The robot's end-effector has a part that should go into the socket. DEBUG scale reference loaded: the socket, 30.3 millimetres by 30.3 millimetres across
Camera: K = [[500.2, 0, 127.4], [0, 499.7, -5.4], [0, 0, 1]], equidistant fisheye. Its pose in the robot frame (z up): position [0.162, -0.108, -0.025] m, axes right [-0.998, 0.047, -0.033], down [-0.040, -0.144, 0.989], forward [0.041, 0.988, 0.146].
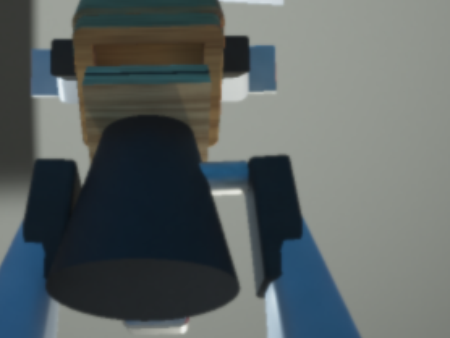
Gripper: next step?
It's lined up and straight, so guide it straight in.
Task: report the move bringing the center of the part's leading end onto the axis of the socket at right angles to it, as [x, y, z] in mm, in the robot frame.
[0.0, 0.0, 0.0]
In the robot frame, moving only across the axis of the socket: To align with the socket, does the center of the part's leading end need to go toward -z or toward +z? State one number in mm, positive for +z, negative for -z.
0
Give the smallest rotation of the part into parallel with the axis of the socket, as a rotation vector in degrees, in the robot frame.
[0, 0, 0]
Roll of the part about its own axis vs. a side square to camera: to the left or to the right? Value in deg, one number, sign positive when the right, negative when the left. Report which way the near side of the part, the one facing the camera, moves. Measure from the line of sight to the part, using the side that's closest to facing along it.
-3
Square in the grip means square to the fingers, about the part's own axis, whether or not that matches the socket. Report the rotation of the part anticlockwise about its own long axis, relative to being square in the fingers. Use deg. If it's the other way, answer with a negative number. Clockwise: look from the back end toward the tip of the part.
0
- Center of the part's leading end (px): (148, 112)
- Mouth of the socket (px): (149, 92)
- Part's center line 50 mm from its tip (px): (143, 261)
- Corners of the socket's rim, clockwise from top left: (91, 44), (204, 42), (201, 134), (99, 135)
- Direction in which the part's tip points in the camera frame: [0.05, -0.34, 0.94]
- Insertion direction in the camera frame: [0.05, -0.34, 0.94]
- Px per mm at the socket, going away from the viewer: 3.0
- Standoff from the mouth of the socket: 10 mm
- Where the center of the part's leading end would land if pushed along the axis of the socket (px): (149, 92)
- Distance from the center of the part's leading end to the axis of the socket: 0 mm
